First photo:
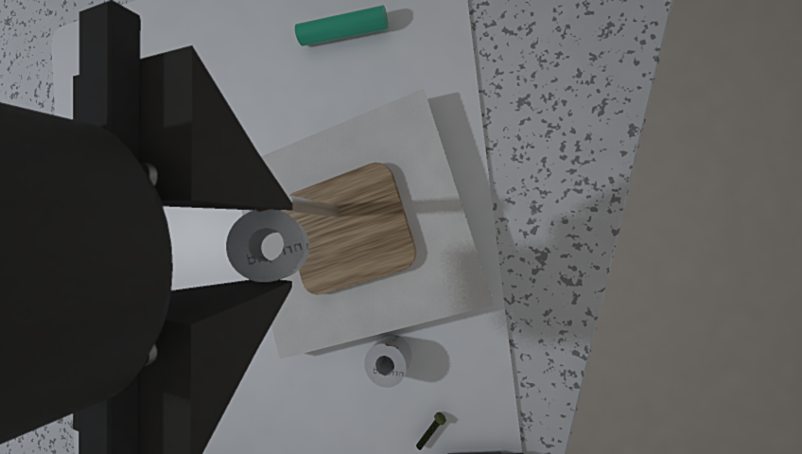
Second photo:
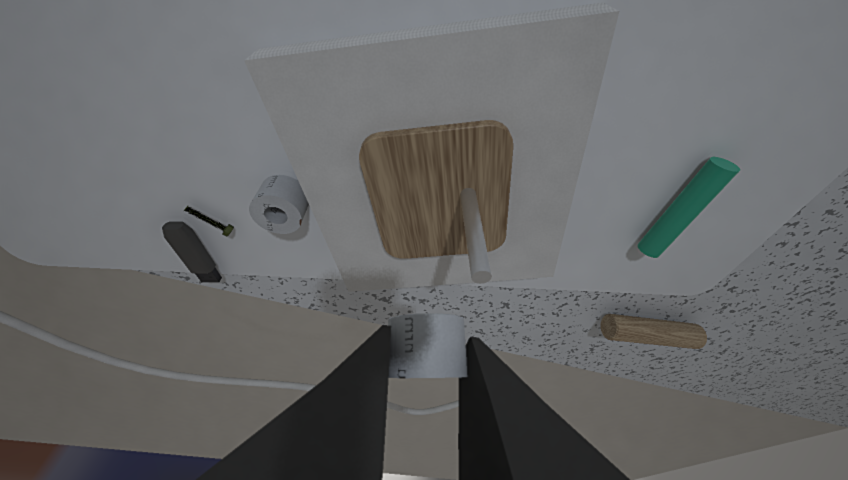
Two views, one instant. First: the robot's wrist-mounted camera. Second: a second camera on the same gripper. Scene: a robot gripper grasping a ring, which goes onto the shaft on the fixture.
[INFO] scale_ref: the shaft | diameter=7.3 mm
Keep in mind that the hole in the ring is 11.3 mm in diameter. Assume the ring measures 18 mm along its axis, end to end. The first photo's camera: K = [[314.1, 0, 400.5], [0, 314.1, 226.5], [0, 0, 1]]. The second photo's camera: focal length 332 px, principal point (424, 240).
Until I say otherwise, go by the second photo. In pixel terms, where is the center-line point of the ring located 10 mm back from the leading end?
(426, 351)

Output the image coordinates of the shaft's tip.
(481, 277)

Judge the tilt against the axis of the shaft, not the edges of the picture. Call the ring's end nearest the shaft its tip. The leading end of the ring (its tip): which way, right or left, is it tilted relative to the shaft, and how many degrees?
Right, 2°

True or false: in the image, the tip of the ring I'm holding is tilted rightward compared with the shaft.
True

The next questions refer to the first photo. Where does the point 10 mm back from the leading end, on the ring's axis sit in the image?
(271, 245)

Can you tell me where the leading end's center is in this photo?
(276, 247)

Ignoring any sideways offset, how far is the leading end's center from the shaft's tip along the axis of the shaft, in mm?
15.3 mm

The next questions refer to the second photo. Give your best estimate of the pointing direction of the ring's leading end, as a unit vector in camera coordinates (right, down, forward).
[-0.01, -0.93, 0.37]

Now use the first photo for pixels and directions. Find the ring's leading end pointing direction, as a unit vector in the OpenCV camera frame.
[-0.18, 0.11, 0.98]

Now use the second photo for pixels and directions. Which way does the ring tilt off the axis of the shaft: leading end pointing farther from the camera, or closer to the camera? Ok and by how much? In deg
24° closer

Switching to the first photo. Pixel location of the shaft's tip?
(285, 202)

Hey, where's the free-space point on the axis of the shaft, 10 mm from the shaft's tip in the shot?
(270, 200)

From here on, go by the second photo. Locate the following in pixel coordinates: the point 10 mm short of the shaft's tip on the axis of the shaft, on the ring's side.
(485, 300)

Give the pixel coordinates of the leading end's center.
(426, 319)

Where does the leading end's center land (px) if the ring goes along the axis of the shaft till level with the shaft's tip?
(425, 282)

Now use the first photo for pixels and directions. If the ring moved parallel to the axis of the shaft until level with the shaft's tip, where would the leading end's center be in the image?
(297, 245)

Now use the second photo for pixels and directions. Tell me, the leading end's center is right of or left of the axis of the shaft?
Left

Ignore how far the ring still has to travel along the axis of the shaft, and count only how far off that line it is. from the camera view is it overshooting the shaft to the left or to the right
to the left

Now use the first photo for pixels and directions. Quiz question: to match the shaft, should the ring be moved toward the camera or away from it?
Away from it

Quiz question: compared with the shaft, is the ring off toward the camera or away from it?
Toward it
